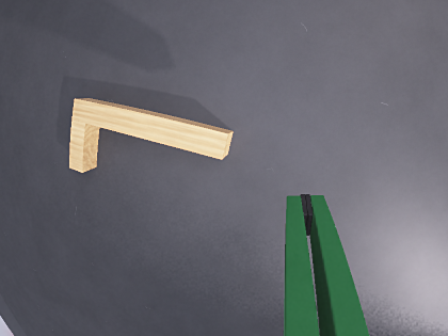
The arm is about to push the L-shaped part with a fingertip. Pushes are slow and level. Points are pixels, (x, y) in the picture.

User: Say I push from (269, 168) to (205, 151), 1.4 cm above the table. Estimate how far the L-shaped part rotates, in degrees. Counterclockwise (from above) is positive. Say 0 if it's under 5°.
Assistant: 0
